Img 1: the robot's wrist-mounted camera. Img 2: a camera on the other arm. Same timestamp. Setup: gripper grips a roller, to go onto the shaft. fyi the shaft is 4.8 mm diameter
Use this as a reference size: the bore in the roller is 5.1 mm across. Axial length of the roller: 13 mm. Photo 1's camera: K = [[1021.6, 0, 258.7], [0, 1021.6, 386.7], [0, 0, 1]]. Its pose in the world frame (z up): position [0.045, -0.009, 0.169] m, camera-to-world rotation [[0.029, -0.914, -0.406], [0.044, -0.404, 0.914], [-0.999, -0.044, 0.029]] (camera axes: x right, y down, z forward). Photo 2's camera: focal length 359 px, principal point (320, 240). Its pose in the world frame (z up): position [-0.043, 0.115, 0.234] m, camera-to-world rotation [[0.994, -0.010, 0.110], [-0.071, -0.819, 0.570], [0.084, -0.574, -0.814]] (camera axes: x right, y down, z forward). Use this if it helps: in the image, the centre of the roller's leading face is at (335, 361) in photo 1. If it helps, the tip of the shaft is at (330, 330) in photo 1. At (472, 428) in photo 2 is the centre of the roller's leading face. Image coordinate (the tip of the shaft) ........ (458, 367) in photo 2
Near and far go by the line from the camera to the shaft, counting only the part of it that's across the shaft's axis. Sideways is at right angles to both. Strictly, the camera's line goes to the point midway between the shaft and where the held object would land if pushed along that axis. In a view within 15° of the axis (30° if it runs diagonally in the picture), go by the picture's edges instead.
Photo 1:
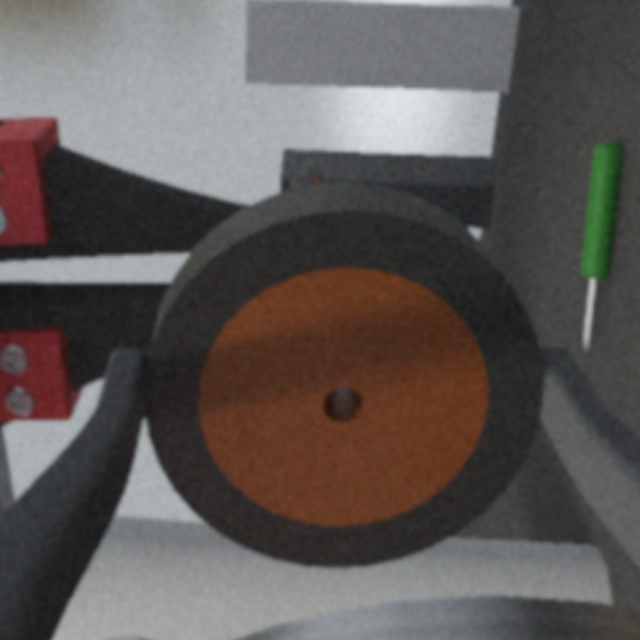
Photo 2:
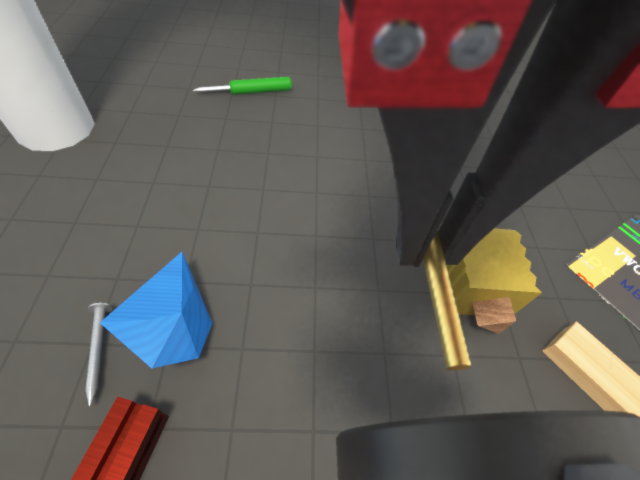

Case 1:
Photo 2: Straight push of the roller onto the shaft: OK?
Yes. It's lined up and straight, so push it straight on.

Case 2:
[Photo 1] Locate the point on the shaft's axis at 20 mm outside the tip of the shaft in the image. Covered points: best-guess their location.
(340, 390)

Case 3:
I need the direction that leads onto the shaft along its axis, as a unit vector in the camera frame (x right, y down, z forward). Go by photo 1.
[0.00, -0.44, 0.90]

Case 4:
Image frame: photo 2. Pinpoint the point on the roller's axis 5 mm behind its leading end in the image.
(479, 460)

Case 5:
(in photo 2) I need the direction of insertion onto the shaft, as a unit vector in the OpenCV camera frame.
[-0.03, -0.84, 0.54]

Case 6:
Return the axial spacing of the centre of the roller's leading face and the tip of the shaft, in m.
0.0109

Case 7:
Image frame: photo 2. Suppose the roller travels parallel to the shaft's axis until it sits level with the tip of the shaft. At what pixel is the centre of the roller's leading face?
(458, 367)

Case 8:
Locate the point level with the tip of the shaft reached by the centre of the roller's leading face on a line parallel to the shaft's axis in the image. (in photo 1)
(331, 330)
